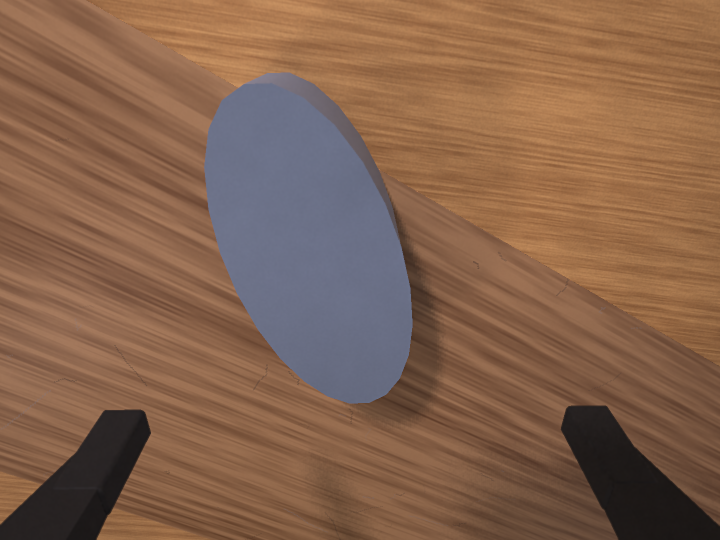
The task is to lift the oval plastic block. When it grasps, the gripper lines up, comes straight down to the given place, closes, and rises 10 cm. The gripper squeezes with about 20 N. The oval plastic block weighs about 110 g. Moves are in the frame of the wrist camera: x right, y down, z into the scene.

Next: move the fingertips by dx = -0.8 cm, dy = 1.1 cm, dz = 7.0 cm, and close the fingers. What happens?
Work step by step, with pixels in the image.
Open fingertips: (214, 388) and (456, 386)
Their height above the table: 1.9 cm
Way in: clear.
Between the pads: nothing. They close 0.3 cm to the side of it.
Answer: The fingers miss it, and close on air.

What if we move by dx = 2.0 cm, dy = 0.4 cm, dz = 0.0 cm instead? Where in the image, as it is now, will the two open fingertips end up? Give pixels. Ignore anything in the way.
(244, 440) and (656, 436)

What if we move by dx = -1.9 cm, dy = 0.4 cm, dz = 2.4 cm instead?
(119, 407) and (451, 404)

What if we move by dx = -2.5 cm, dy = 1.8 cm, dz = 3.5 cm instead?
(117, 443) and (421, 440)

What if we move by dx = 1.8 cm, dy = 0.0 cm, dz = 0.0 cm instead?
(233, 421) and (645, 417)

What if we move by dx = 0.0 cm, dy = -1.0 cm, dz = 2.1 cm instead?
(186, 356) and (526, 353)

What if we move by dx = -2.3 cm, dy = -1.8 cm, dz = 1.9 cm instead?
(94, 323) and (440, 320)

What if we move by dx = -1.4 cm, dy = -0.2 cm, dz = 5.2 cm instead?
(178, 361) and (447, 358)
